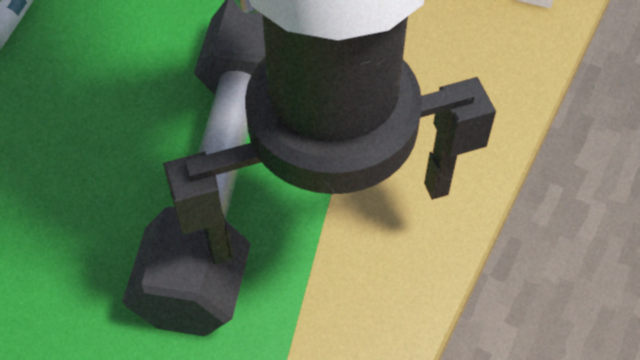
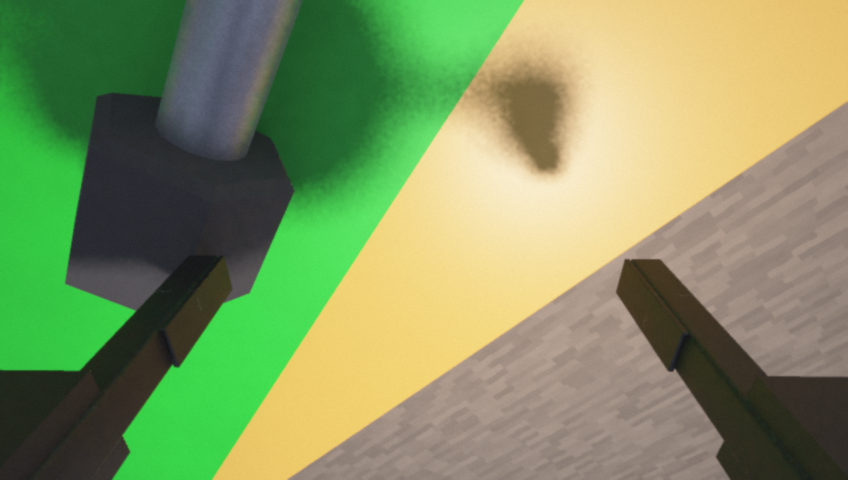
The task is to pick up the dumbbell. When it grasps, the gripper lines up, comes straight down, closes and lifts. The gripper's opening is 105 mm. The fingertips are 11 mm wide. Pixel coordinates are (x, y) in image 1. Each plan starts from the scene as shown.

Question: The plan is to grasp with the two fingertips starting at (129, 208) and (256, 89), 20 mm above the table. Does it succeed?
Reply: No.

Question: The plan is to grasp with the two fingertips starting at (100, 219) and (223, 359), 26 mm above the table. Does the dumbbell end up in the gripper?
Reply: No
